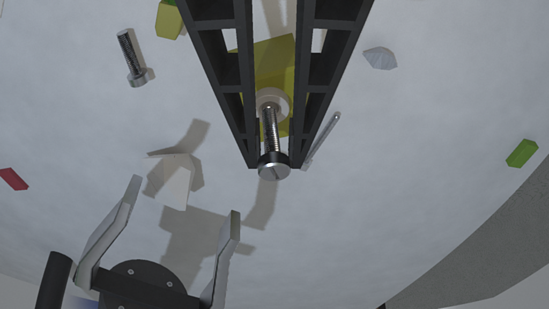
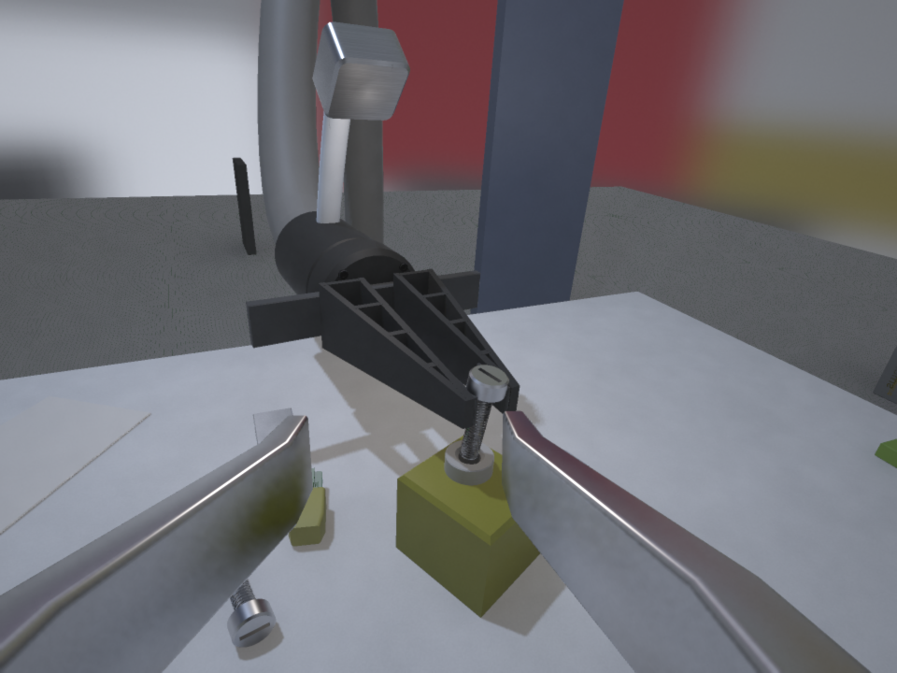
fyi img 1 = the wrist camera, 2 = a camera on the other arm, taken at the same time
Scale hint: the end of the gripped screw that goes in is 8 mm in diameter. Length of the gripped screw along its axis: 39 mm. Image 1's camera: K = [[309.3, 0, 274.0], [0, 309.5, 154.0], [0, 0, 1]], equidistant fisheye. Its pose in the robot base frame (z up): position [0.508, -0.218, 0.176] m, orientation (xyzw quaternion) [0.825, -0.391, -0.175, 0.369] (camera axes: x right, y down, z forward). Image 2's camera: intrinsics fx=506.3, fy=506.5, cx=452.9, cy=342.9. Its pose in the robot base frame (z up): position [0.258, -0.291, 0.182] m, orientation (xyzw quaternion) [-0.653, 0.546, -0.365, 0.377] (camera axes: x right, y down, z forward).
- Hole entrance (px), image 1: [270, 110]
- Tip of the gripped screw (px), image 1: [269, 111]
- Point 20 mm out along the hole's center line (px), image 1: [269, 136]
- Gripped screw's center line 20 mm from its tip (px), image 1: [271, 140]
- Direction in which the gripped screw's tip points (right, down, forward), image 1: [-0.07, -0.81, 0.58]
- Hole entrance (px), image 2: [469, 454]
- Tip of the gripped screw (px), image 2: [468, 453]
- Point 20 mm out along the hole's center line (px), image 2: [473, 414]
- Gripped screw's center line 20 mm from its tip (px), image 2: [478, 415]
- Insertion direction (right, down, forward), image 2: [-0.07, 0.89, 0.45]
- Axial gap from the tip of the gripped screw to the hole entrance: 1 mm
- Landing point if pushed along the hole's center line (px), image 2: [468, 455]
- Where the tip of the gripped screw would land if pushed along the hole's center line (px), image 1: [269, 110]
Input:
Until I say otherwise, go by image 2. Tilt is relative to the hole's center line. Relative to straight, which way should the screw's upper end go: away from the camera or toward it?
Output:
Its upper end should go away from the camera.
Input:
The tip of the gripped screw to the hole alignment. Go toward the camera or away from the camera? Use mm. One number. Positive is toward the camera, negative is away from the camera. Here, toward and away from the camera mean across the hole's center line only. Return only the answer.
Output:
0
